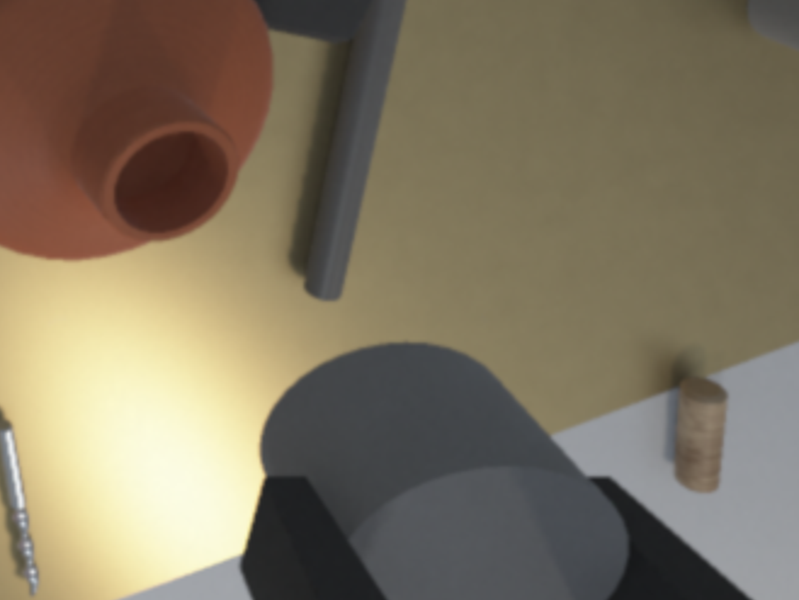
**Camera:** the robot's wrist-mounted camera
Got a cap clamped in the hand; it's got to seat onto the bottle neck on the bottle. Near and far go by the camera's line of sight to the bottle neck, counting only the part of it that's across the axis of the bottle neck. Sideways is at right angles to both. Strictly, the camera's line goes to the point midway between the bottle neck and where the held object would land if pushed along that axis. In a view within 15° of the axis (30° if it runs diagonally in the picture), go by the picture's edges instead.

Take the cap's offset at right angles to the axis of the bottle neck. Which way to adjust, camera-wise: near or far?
Near.
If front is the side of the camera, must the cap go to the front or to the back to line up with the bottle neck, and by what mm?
To the front, 10.2 mm.
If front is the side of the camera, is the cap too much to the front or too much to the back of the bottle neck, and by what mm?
Too much to the back, 10.2 mm.
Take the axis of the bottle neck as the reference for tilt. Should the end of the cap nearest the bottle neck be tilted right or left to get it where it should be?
left
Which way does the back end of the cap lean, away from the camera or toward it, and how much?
Toward the camera, 7.8 degrees.
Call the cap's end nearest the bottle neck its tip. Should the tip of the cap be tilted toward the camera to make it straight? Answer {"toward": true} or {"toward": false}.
{"toward": true}
